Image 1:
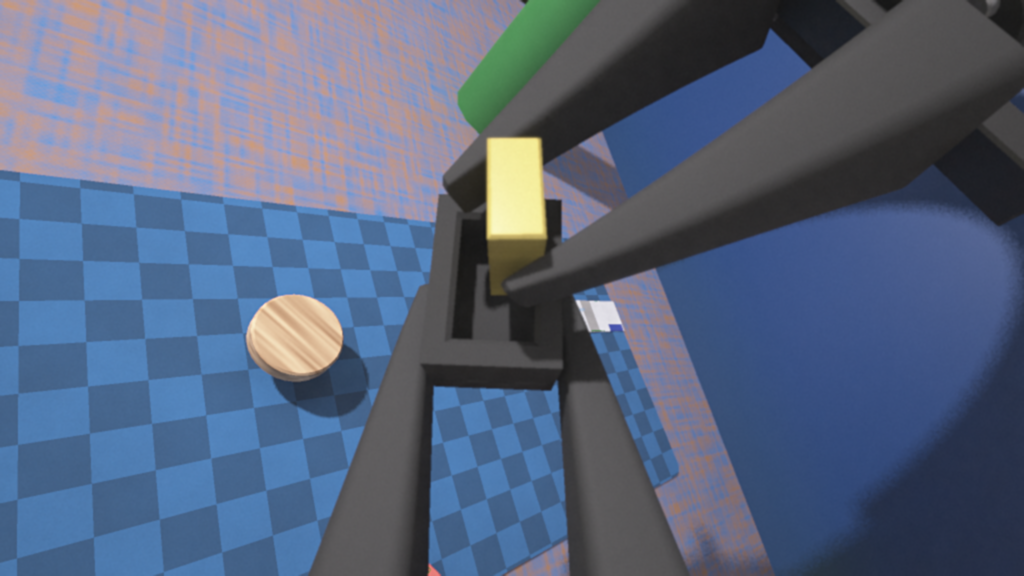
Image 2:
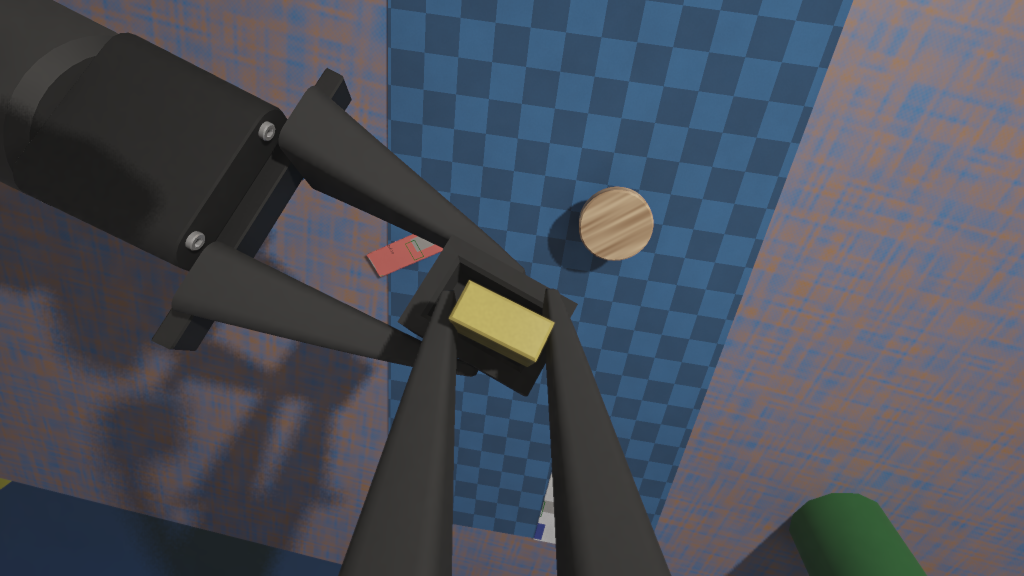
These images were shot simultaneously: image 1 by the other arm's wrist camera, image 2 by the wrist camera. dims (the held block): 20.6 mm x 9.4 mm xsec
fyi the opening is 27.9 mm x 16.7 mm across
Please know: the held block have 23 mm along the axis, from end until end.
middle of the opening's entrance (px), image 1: (496, 275)
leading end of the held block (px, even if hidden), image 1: (513, 251)
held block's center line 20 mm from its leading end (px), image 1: (515, 194)
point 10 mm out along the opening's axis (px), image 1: (495, 253)
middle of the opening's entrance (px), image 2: (488, 312)
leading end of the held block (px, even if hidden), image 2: (499, 333)
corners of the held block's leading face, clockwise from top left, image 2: (473, 302), (539, 335), (526, 364), (459, 330)
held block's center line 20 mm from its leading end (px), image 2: (501, 322)
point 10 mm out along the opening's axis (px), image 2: (487, 305)
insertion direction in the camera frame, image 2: [-0.04, 0.20, 0.98]
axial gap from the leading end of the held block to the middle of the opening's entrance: 0.9 mm
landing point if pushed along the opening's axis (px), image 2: (499, 333)
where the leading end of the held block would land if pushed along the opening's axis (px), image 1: (513, 253)
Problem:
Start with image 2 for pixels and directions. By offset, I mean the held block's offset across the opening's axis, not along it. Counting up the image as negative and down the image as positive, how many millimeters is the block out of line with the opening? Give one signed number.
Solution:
+5.5 mm
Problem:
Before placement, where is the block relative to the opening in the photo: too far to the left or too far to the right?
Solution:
It's too far to the right.
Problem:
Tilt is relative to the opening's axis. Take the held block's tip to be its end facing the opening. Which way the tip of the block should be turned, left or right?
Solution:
It should be turned to the right.
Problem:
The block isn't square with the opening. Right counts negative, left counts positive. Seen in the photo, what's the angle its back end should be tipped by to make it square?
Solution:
2°
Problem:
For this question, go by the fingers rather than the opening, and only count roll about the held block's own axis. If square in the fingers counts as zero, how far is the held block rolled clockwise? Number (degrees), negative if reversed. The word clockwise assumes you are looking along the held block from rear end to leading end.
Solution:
+27
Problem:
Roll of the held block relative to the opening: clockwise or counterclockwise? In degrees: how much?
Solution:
counterclockwise, 3 degrees
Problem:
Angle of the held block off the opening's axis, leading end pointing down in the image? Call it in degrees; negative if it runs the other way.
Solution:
0
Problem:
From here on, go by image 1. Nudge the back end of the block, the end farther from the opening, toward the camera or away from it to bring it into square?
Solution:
Toward the camera
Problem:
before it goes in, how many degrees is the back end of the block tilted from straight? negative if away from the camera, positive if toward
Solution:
-2°
